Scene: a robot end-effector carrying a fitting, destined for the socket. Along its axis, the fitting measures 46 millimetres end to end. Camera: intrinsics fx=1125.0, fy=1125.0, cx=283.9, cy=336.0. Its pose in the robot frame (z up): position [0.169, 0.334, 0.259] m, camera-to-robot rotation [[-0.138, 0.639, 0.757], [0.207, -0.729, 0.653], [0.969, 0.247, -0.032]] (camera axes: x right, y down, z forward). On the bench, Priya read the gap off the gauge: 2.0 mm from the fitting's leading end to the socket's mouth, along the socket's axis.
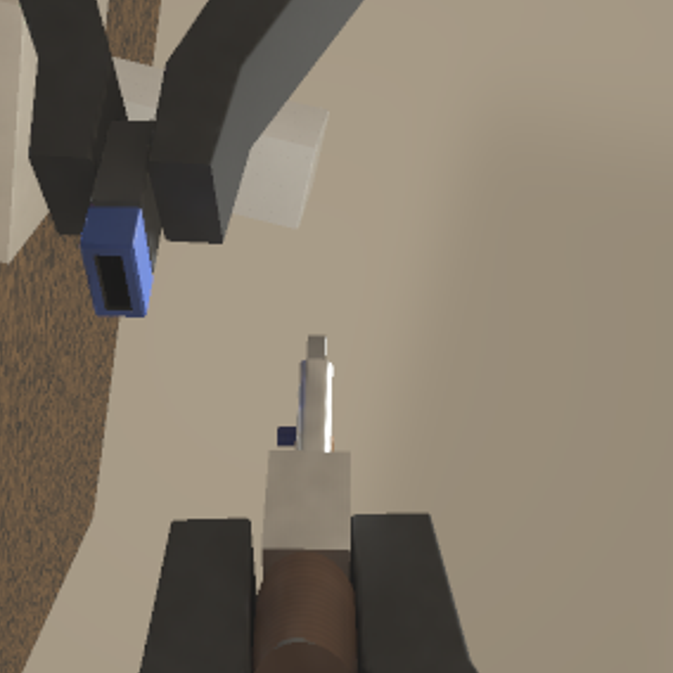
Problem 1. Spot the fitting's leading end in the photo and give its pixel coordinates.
(317, 359)
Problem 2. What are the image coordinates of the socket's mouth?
(113, 283)
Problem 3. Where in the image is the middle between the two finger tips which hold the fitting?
(302, 564)
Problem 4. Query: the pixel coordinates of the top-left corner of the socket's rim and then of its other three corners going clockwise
(96, 257), (119, 257), (129, 309), (107, 308)
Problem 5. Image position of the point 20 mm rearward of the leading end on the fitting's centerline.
(312, 484)
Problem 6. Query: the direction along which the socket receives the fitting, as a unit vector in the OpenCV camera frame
[0.05, -0.76, 0.65]
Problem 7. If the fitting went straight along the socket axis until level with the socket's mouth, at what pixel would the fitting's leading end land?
(317, 346)
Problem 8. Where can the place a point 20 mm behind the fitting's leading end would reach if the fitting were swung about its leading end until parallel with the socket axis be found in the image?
(311, 496)
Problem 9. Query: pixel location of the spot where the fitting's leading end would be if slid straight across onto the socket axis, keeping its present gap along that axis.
(110, 296)
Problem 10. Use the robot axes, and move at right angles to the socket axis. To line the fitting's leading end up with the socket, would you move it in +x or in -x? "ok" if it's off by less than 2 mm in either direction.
-x
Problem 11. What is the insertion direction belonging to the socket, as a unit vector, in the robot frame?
[0.00, 0.99, -0.16]
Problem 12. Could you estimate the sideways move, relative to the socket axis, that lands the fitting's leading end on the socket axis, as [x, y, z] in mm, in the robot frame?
[-6.6, -4.0, -25.4]
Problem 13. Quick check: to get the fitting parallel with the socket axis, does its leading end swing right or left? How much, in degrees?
1° left
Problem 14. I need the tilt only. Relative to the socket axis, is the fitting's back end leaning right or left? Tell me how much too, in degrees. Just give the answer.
1° left
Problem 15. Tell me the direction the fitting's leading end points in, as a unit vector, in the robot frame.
[0.11, 0.98, -0.14]
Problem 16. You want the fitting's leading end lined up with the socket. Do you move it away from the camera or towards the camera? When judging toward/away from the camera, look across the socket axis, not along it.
towards
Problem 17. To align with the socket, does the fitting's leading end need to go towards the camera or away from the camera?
towards
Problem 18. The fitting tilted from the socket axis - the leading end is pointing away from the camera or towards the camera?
away
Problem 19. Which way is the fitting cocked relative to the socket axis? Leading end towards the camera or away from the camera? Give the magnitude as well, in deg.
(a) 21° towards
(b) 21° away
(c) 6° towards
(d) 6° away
d
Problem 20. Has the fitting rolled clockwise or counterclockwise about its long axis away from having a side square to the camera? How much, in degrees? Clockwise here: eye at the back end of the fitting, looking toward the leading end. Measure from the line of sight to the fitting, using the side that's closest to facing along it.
2° counterclockwise
